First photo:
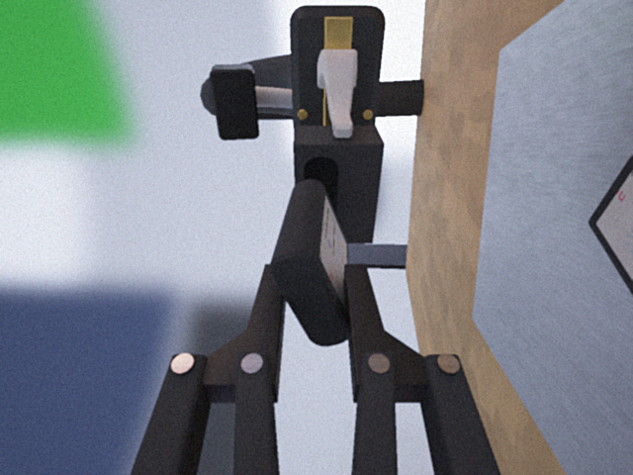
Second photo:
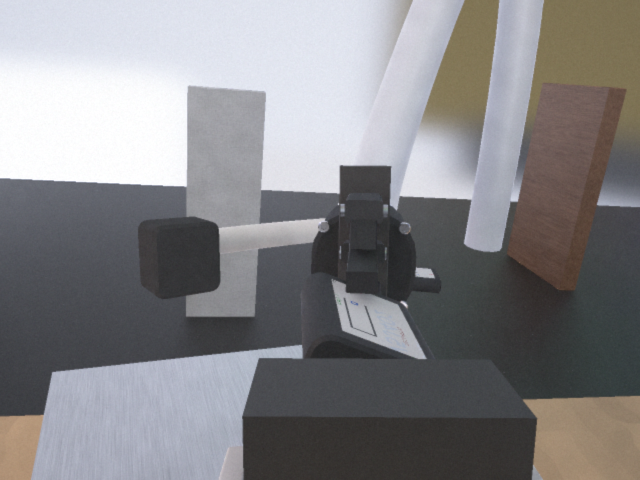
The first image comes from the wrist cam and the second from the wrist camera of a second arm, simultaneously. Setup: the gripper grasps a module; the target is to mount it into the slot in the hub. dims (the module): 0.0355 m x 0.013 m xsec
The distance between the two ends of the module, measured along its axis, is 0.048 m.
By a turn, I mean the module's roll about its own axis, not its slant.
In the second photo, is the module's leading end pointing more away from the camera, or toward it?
Toward

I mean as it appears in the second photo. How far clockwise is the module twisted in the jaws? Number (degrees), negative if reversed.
+22

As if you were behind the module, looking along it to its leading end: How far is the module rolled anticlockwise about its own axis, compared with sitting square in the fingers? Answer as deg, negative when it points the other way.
+22
